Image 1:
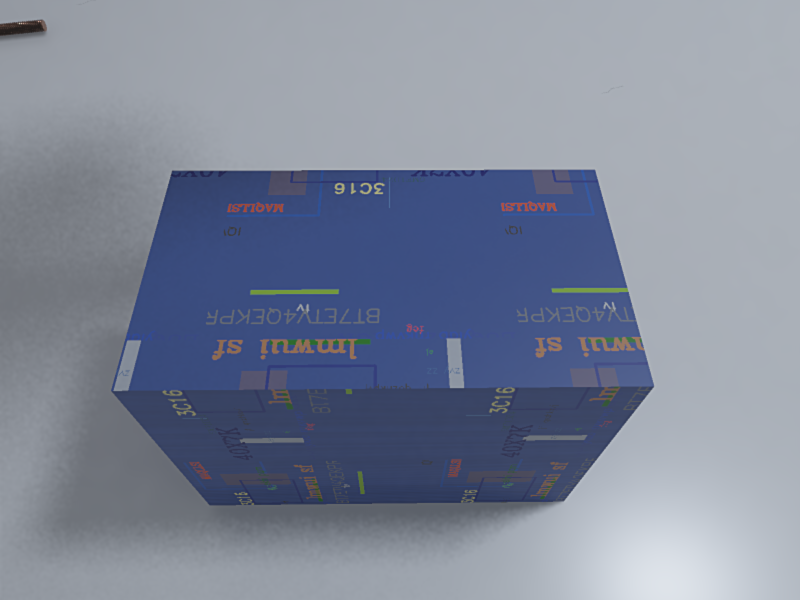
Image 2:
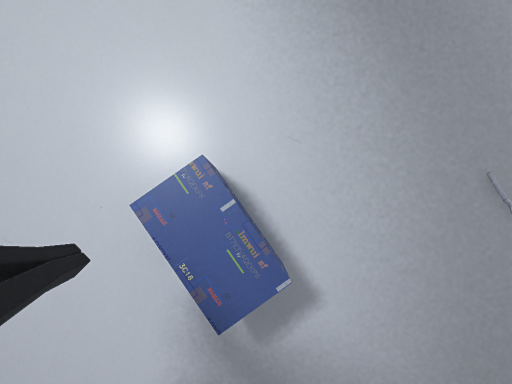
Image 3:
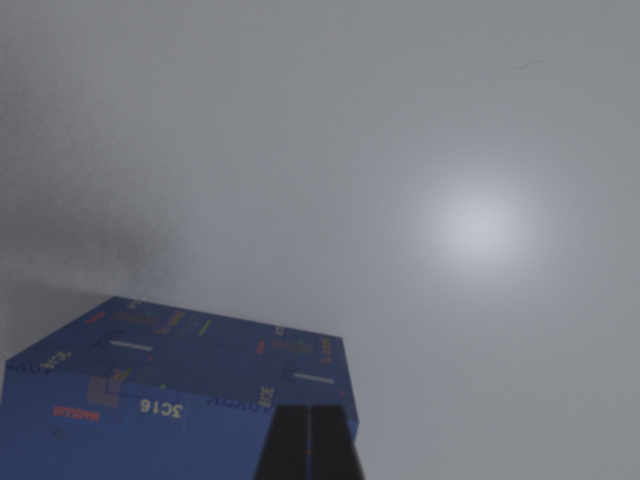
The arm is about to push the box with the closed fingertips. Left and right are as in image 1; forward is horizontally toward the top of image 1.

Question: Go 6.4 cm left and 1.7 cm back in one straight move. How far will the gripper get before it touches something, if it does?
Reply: All the way
